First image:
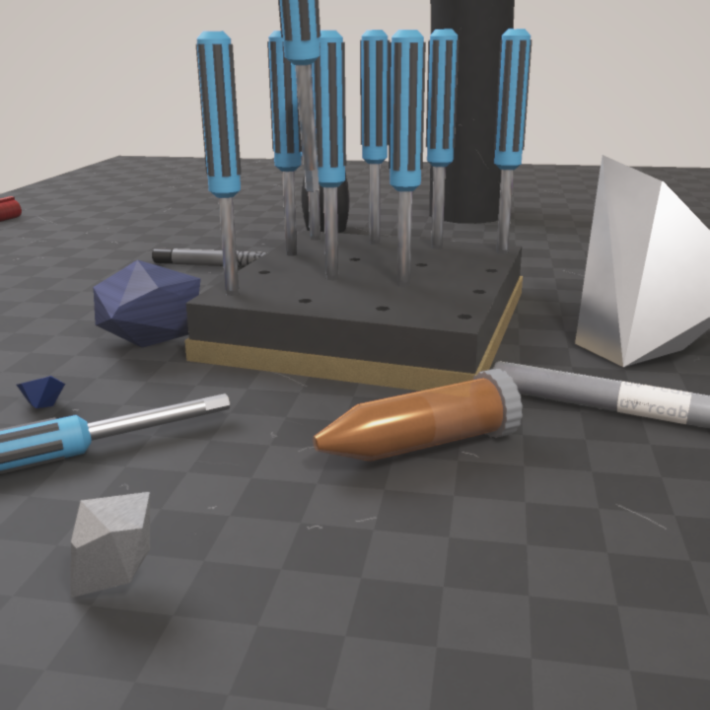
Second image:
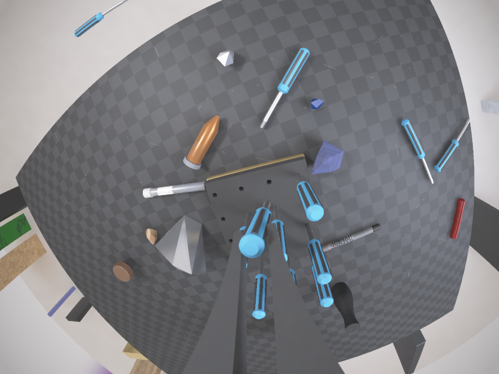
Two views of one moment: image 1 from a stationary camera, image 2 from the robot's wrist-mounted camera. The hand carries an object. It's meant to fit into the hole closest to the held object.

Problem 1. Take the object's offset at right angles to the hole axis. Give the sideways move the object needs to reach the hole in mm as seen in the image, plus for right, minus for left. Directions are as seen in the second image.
+2 mm
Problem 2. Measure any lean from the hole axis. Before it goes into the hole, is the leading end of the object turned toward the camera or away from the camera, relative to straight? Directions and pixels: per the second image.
away
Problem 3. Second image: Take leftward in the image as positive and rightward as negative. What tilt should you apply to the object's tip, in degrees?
4°
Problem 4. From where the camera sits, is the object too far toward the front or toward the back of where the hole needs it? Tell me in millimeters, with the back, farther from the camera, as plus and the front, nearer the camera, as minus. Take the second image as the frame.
+6 mm
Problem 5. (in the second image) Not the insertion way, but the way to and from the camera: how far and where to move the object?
6 mm closer to the camera
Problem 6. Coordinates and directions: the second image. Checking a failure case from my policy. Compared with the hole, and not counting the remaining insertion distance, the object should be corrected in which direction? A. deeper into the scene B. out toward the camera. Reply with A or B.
B
